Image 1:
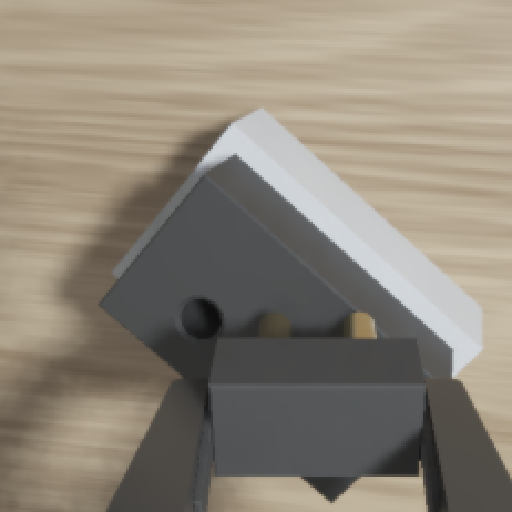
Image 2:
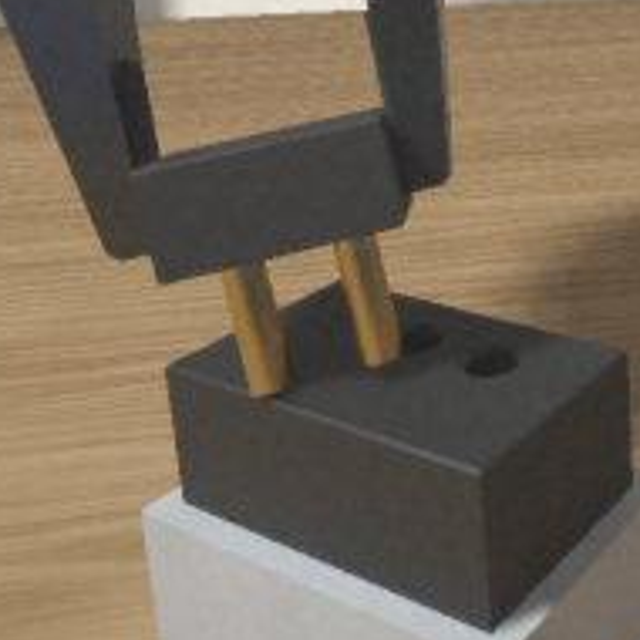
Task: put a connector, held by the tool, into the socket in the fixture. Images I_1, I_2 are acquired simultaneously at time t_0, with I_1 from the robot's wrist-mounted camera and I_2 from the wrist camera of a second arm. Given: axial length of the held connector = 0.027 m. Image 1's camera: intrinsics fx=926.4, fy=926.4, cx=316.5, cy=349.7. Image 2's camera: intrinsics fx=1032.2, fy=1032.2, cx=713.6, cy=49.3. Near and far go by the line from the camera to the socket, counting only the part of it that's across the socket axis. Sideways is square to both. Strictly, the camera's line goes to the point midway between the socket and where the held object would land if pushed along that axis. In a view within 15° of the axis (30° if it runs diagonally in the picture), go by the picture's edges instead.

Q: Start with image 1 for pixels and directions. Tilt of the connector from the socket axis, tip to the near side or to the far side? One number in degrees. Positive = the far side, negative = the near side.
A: -3
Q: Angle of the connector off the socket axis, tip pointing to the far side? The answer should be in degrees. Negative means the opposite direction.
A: -3
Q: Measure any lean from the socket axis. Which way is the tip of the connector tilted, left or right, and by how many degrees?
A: Left, 12 degrees
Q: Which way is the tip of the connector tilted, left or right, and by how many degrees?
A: Left, 12 degrees
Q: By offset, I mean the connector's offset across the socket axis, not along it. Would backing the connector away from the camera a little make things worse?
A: No
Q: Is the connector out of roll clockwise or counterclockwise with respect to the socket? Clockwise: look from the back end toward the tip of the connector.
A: counterclockwise
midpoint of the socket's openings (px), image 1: (230, 347)
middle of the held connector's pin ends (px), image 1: (316, 326)
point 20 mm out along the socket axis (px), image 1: (193, 400)
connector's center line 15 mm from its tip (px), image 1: (316, 379)
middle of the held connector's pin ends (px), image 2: (328, 371)
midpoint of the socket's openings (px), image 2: (452, 349)
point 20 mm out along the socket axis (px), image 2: (439, 191)
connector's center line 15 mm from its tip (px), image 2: (296, 244)
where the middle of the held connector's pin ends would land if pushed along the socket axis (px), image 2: (330, 383)
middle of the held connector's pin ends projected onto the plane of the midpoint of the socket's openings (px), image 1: (318, 323)
